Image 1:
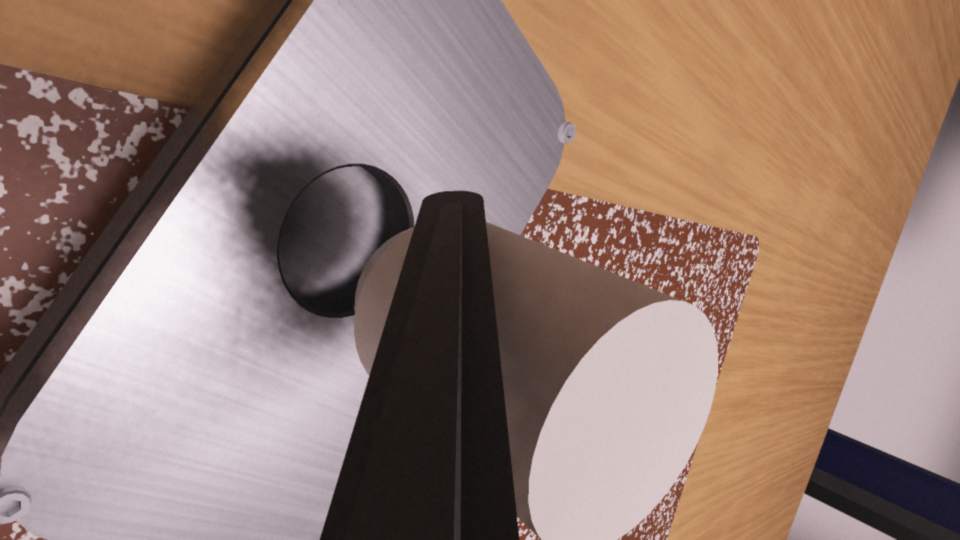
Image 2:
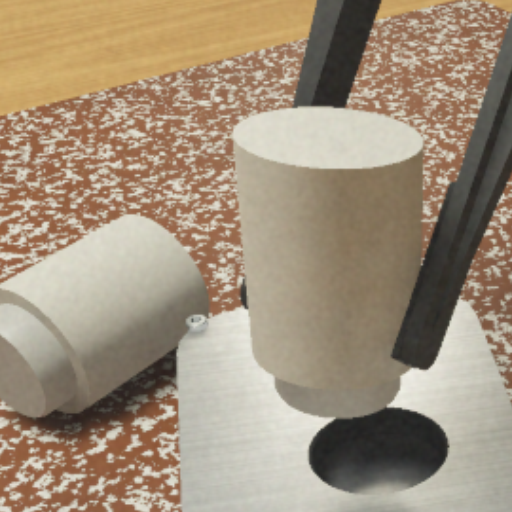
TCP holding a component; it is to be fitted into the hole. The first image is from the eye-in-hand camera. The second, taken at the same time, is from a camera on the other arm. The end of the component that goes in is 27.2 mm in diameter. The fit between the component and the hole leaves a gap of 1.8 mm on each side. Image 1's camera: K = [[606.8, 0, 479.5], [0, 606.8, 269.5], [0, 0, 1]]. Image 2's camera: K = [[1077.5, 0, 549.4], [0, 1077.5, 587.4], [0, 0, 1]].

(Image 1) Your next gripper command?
Swing the component's back end 4 degrees toward the top of the picture and 7 degrees further from the camera, pivoting on its leading end. Move the component 3 mm toward the top of the picture and 6 mm nearer to the camera. Then slide it straight in.
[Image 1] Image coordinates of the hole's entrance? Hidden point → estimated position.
[351, 243]
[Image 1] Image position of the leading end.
[416, 292]
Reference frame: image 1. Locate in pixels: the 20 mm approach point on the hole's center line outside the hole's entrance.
[413, 270]
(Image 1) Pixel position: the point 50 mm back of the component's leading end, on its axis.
[613, 417]
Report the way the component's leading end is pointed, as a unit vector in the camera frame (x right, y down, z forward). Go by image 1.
[-0.59, -0.30, 0.75]
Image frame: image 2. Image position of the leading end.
[338, 387]
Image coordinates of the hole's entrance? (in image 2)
[378, 448]
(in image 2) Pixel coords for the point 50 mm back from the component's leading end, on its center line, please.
[330, 155]
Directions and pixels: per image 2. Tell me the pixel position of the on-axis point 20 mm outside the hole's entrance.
[369, 376]
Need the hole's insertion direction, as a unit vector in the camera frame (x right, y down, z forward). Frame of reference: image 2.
[-0.01, 0.70, 0.72]
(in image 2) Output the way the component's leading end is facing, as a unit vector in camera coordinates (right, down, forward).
[-0.09, 0.77, 0.64]
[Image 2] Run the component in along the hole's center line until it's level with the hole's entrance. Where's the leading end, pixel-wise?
[347, 446]
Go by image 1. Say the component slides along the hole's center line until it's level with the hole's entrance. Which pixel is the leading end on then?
[367, 268]
